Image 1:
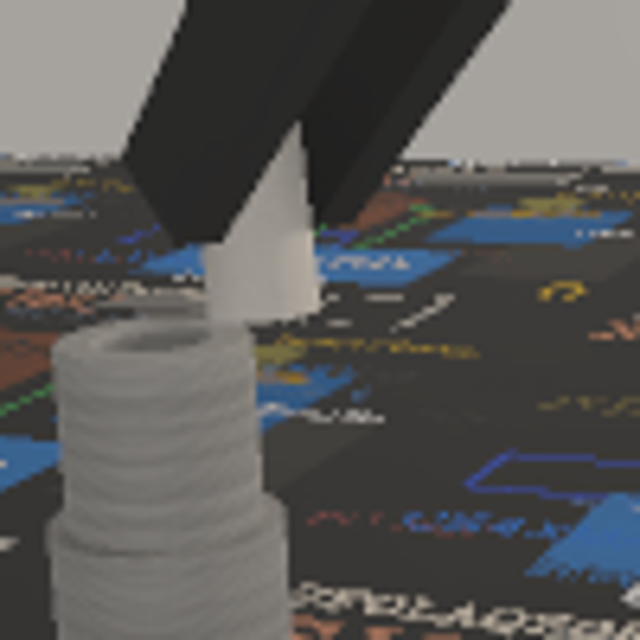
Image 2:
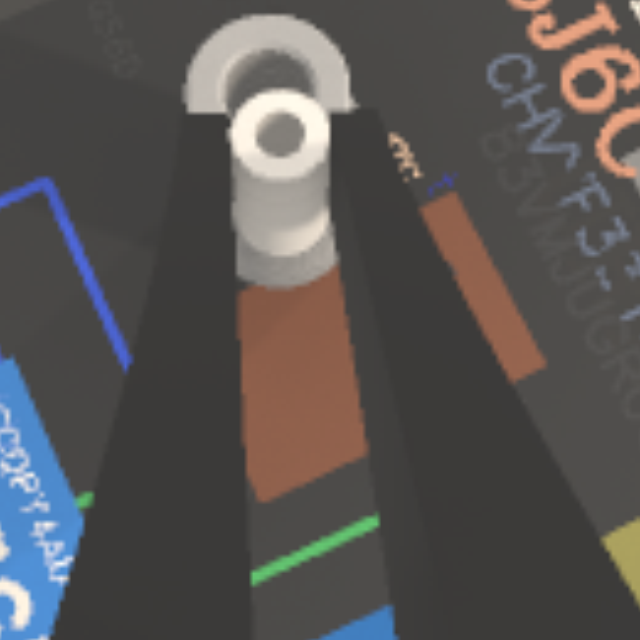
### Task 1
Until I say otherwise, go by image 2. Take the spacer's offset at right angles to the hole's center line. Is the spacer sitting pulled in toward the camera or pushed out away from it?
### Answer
Pulled in toward the camera, 16.6 mm.
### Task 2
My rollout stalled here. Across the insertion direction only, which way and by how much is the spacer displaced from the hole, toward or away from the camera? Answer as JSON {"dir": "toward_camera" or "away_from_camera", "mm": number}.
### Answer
{"dir": "toward_camera", "mm": 16.6}
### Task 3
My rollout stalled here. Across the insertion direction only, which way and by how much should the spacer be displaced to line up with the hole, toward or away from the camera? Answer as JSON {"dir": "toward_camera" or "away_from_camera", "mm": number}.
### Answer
{"dir": "away_from_camera", "mm": 16.6}
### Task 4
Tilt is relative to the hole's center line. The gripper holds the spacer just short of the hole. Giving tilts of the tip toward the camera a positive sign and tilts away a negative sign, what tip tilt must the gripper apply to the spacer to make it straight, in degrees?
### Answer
-6°
